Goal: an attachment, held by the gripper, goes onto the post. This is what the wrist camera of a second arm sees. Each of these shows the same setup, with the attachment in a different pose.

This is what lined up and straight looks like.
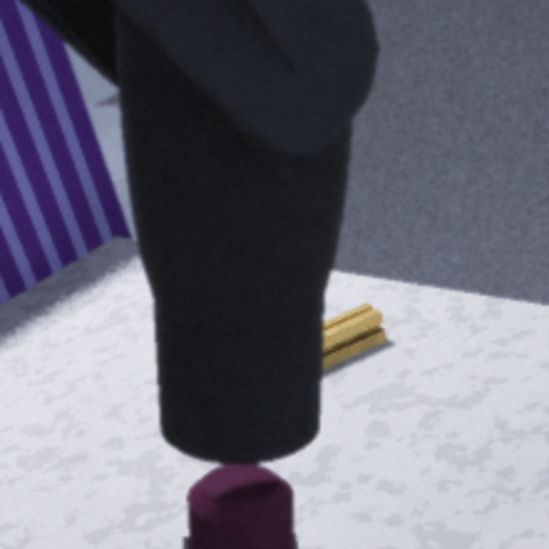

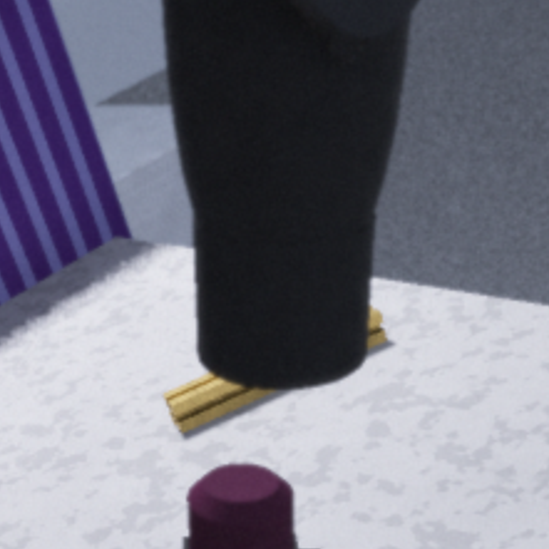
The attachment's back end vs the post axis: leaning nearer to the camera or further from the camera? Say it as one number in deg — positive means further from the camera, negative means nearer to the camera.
0

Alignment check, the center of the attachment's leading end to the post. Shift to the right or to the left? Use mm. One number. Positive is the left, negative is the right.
4.9

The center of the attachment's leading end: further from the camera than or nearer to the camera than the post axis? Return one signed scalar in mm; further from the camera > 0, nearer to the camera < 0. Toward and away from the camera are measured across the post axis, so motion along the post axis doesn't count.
-1.3
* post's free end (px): [240, 481]
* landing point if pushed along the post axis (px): [279, 486]

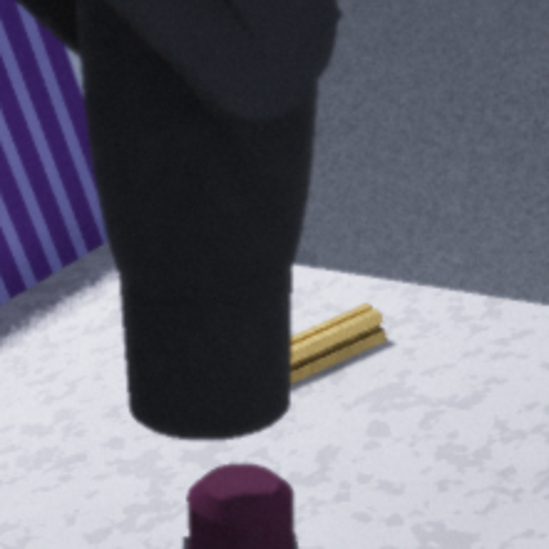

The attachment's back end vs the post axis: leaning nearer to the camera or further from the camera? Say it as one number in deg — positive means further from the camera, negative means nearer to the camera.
0

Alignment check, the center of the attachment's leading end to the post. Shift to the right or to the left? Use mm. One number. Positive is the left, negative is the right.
-3.6

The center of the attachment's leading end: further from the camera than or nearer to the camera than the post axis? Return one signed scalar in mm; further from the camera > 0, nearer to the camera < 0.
0.5
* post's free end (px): [240, 481]
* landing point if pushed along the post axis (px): [211, 480]

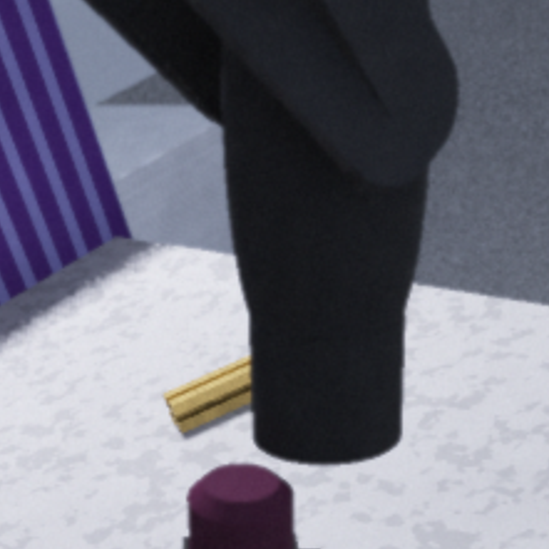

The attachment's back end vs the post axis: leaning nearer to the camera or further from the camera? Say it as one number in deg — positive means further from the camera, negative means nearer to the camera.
6

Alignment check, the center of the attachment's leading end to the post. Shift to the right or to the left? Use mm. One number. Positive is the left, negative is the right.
10.9

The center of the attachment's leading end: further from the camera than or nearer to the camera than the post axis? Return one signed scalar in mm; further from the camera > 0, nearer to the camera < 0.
9.6
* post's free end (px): [240, 481]
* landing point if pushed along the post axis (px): [326, 445]
